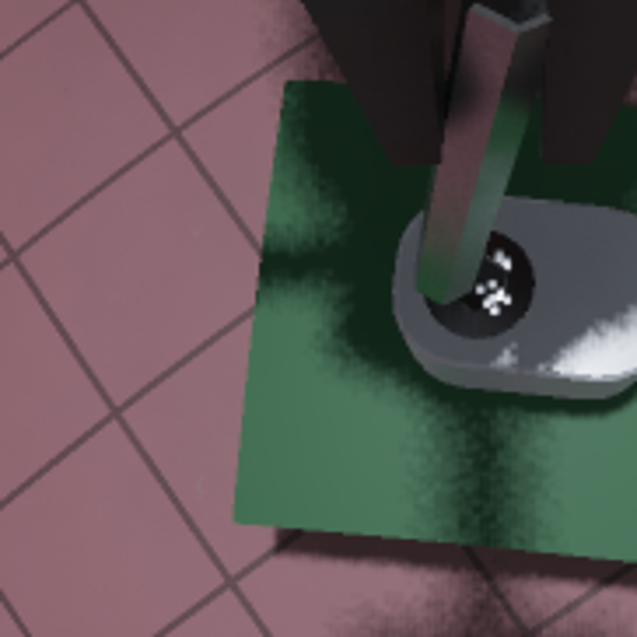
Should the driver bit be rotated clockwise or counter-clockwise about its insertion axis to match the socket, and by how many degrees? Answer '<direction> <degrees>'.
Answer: clockwise 6

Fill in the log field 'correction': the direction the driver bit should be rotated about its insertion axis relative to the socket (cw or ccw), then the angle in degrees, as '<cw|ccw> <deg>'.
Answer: cw 6

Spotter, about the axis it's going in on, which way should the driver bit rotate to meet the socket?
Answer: Clockwise

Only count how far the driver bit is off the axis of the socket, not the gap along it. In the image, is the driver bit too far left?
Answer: Yes

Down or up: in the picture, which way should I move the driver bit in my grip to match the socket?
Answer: up

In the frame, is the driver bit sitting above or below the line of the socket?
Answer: Below

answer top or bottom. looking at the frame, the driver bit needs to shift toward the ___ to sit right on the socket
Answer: top

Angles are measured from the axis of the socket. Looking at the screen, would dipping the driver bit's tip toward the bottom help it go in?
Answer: No

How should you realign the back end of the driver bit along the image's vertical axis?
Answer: Tilt it down

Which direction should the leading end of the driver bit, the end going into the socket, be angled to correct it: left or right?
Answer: right

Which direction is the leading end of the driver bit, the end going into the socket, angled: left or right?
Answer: left
